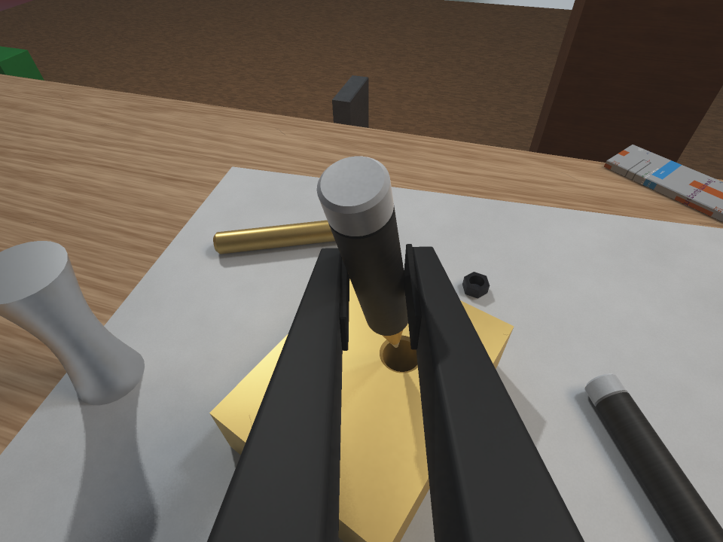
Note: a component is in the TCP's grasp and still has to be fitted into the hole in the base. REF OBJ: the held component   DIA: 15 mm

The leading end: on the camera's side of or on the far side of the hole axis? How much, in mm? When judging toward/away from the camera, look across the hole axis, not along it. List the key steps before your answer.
Leading end at (396,345), hole at (401,353)
Gap along the axis ≈ 7.6 mm
Pushed straight in, it lands at (395,356)
Its miss has a component of 3.4 px towards the camera
Scale that way ≈ 2.08 px/mm
Offset = 3.4 / 2.08 = 1.6 mm
Final answer: 1.6 mm to the camera's side
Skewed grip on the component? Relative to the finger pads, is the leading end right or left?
Right
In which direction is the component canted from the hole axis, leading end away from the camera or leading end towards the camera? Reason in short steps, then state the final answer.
If it were straight, the component would be seen about 34° from end-on
It's seen about 20° from end-on
Its top leans 34 - 20 = 14° towards the camera, so its leading end points away from the camera
Final answer: Away
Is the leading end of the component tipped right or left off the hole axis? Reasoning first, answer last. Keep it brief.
Leading end at (396,345)
50 mm back along its center line: (381,289)
If it were straight, that would be at (403,256)
The difference has a component of 18.5 px left
At about 3.28 px/mm, that's 18.5 / 3.28 = 5.6 mm
Its top leans asin(5.6 / 50) = 6° that way, so its leading end points right
Final answer: Right
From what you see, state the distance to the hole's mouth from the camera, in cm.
17.8 cm
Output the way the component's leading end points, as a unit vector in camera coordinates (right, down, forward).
[0.15, 0.49, 0.86]
